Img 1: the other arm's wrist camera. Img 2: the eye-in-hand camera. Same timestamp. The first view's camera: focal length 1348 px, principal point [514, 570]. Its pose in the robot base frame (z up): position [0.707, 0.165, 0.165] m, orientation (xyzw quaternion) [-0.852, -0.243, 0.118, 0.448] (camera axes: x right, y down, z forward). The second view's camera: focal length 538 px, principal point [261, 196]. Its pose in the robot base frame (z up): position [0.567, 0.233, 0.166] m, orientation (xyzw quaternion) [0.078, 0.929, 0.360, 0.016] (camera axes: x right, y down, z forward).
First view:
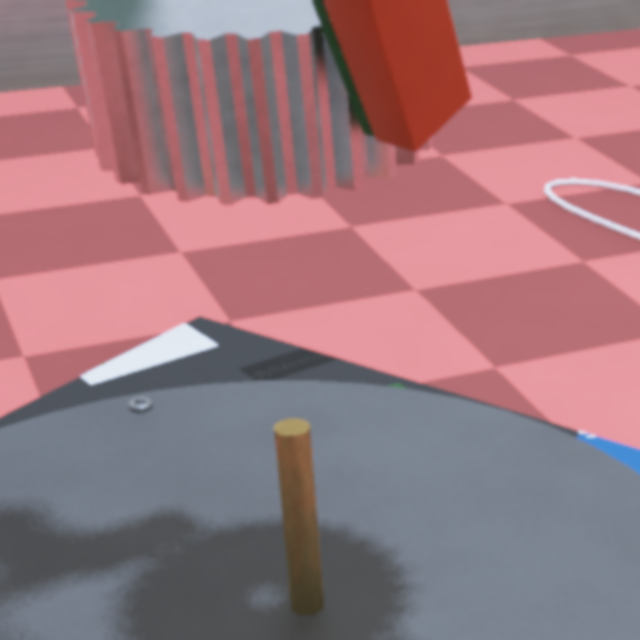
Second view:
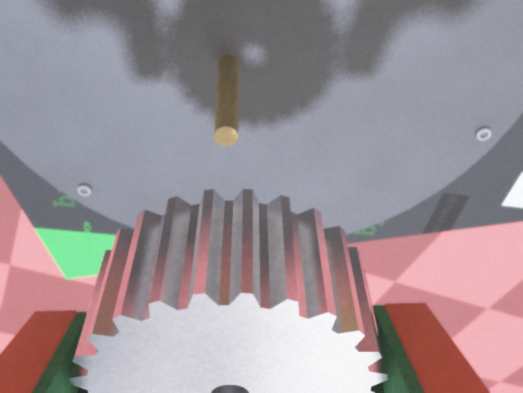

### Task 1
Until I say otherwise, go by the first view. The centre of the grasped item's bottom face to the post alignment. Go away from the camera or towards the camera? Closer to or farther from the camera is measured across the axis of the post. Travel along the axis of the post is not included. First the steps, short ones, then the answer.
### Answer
The first view: leading end at [267, 140], post at [292, 427]
The second view: leading end at [233, 290], post at [225, 136]
Let g be the gap along the axis, d the offset away from the first view's camera, and s the offset to the right in the first view
s ≈ 0.0 mm
In the first view it looks 39.1 mm out along the axis: 0.88 g + 0.48 d = 39.1
In the second view it looks 2.4 mm across the axis (right is positive): 0.82 d - 0.58 s = 2.4
Solving: g = 42.8 mm, d = 2.9 mm
Answer: Towards
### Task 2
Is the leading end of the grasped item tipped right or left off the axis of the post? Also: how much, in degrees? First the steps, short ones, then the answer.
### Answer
Leading end at [267, 140]
10 mm back along its center line: [258, 65]
If it were straight, that would be at [260, 64]
The difference has a component of 2.1 px left
At about 7.65 px/mm, that's 2.1 / 7.65 = 0.3 mm
Its back end leans asin(0.3 / 10) = 2° that way, so its leading end points right
Answer: 2 deg right
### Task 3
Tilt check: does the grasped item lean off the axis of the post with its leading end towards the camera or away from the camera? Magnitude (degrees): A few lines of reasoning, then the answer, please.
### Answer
If it were straight, the grasped item would be seen about 73° from end-on
It's seen about 71° from end-on
Its back end leans 73 - 71 = 2° towards the camera, so its leading end points away from the camera
Answer: 2 deg away
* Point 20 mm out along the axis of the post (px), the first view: [281, 305]
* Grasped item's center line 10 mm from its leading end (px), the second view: [232, 338]
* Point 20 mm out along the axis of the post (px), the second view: [223, 194]
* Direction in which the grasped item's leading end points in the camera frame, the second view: [-0.01, -0.64, 0.77]
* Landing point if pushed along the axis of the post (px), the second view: [235, 142]
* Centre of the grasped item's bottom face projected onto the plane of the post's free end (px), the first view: [291, 418]
